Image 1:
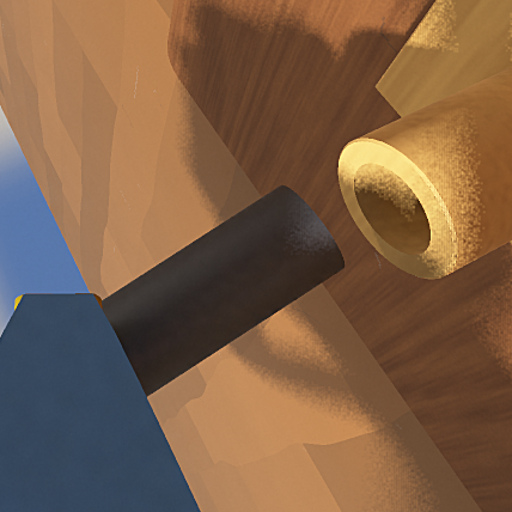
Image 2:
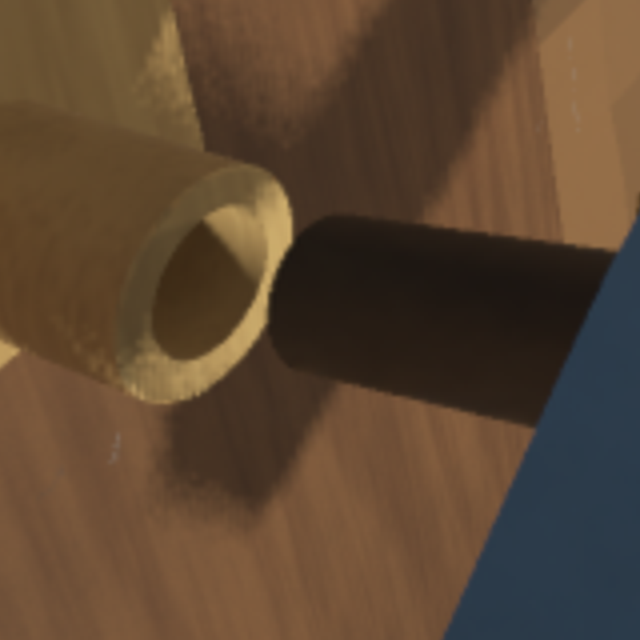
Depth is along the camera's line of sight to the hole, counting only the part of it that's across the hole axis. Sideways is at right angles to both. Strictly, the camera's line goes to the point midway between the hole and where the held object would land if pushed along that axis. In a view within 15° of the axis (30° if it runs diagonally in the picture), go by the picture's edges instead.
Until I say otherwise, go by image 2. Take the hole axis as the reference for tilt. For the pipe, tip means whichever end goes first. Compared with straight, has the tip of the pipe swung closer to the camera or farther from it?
farther
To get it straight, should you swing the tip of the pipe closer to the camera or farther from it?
closer
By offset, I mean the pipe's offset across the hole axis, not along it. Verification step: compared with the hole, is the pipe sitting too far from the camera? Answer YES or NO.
YES
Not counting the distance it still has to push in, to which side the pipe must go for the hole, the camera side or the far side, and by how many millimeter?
To the camera side, 1.4 mm.
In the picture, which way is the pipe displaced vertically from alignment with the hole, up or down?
Up
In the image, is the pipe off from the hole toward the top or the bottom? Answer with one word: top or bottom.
top
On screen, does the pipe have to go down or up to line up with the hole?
Down
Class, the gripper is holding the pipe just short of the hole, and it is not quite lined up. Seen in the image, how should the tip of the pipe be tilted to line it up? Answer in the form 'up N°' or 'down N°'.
up 5°
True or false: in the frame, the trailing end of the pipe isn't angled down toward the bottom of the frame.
True
